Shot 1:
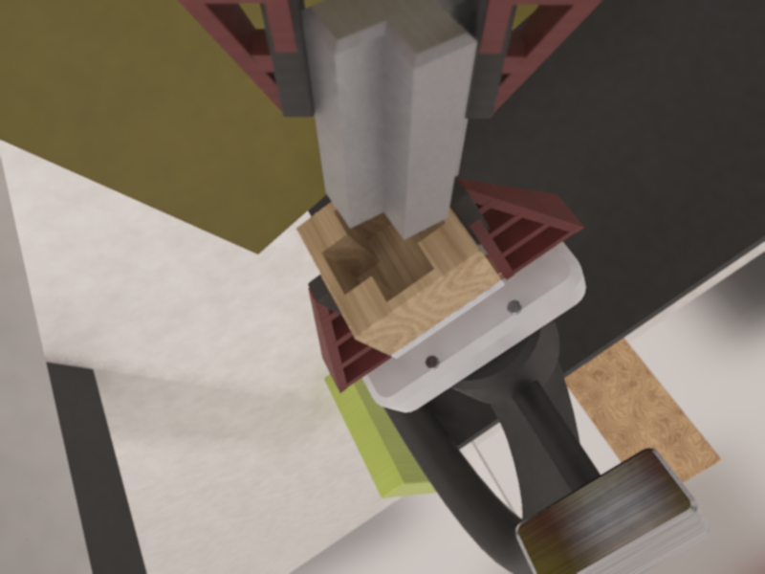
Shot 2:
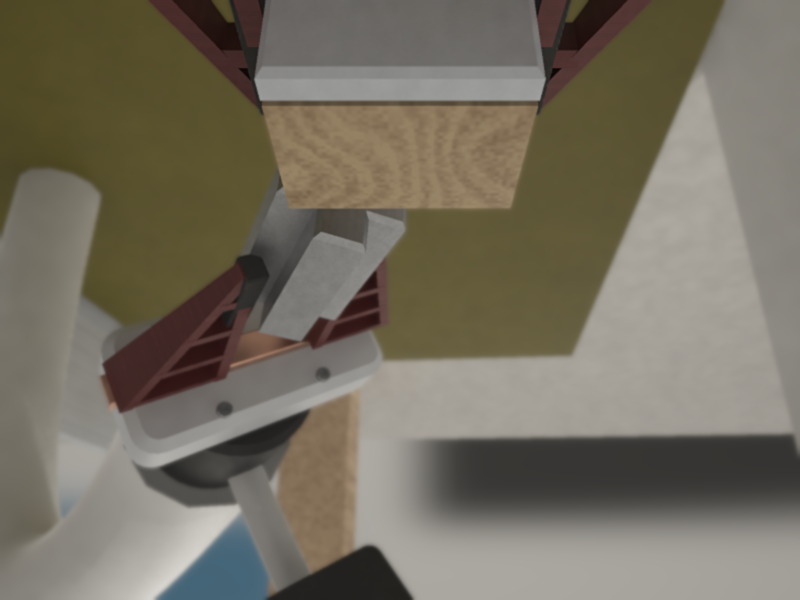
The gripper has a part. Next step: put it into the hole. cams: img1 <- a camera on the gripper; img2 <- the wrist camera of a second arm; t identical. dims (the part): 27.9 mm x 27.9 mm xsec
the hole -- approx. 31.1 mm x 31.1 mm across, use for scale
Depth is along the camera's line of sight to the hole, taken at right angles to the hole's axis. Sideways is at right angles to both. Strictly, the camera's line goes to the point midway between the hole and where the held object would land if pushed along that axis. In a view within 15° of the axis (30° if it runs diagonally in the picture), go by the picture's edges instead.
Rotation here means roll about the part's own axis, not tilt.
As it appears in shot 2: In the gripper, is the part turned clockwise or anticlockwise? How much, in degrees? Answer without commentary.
31° clockwise
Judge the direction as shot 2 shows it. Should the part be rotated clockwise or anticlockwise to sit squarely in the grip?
Anticlockwise
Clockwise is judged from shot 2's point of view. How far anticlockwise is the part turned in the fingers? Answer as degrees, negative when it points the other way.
-31
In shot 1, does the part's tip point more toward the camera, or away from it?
Away
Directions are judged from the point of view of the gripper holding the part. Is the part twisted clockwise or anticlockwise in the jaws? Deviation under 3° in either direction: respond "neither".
Anticlockwise
